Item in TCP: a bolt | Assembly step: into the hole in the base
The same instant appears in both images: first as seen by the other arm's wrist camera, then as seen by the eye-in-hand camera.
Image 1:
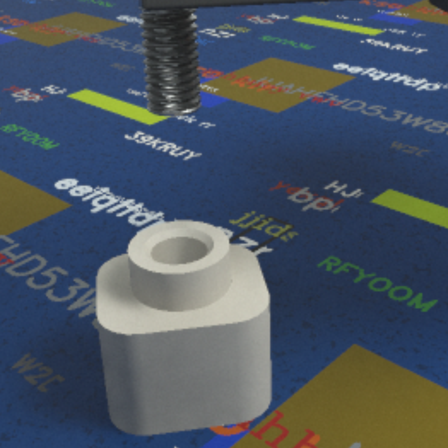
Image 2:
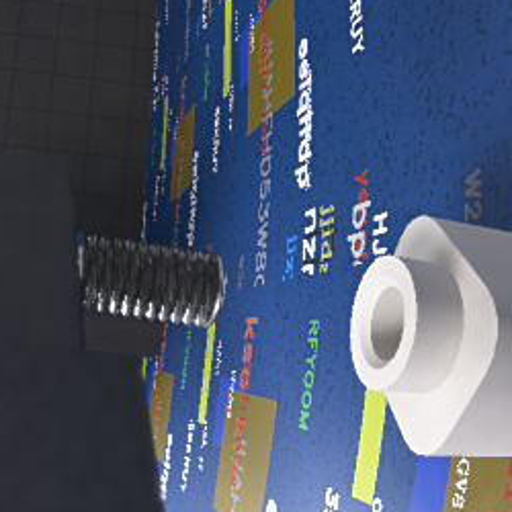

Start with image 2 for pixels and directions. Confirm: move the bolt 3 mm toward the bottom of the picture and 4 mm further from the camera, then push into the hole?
Not yet. Swing the bolt's back end 2° toward the bottom of the picture, pivoting on its tip. Then make that move, and push it straight in.
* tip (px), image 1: x=174, y=108
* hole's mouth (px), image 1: x=178, y=245
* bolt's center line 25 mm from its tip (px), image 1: x=168, y=21
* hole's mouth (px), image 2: x=381, y=322
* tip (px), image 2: x=214, y=290
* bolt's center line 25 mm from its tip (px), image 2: x=95, y=272
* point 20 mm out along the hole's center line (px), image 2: x=304, y=314
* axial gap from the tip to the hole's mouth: 43 mm
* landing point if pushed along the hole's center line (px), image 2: x=391, y=311
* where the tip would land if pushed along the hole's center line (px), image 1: x=183, y=237
